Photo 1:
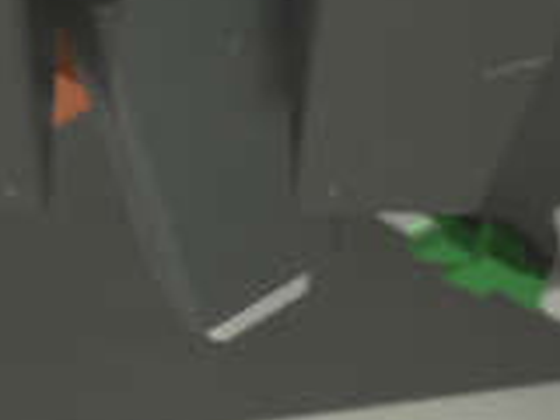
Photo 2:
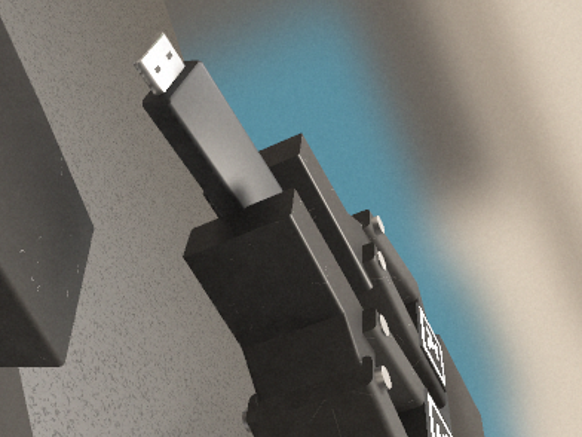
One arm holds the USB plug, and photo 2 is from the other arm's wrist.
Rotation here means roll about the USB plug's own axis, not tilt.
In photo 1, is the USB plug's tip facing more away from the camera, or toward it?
Away

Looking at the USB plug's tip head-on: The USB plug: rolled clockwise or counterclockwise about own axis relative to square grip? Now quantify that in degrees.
29.9° clockwise

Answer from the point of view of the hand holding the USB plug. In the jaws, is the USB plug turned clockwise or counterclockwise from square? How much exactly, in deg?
29.9° counterclockwise

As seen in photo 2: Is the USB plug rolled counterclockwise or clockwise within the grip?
Clockwise
